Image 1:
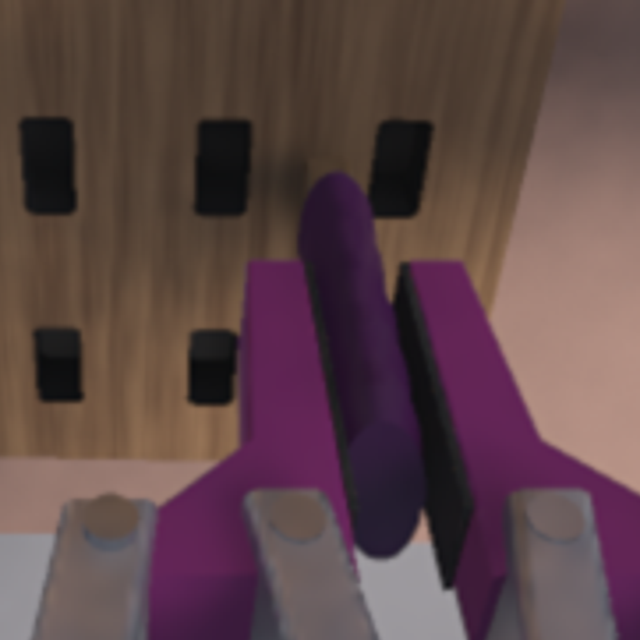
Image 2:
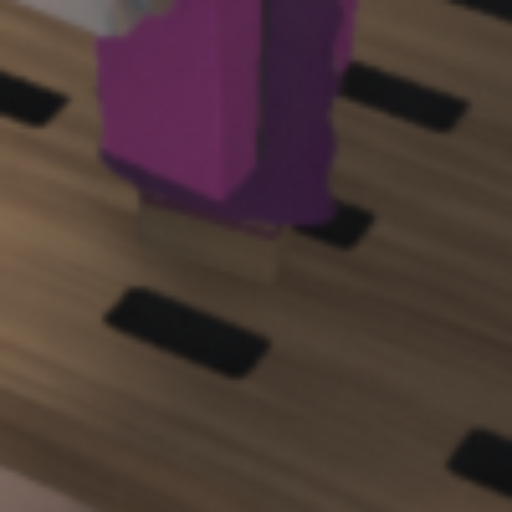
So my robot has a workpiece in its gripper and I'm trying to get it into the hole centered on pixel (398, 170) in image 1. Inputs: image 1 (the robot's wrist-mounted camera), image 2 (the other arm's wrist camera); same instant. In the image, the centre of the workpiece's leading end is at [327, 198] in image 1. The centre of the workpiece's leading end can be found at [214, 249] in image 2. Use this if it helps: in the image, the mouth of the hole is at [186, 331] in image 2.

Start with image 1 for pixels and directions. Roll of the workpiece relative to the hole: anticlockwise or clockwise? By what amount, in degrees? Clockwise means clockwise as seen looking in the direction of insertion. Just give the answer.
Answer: Anticlockwise, 7°
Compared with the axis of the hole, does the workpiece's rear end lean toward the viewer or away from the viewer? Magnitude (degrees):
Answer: Away, 1°
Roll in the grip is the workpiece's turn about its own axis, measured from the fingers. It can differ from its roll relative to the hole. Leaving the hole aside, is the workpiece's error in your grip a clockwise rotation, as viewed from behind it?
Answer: No
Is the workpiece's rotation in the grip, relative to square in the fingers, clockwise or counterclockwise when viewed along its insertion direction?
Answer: Counterclockwise
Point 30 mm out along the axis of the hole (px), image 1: [440, 369]
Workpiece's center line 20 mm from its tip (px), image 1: [351, 327]
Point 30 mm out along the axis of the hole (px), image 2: [189, 66]
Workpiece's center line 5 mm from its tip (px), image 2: [214, 208]
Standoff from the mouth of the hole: 2.8 mm
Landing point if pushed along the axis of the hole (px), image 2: [214, 272]
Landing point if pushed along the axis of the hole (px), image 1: [325, 182]
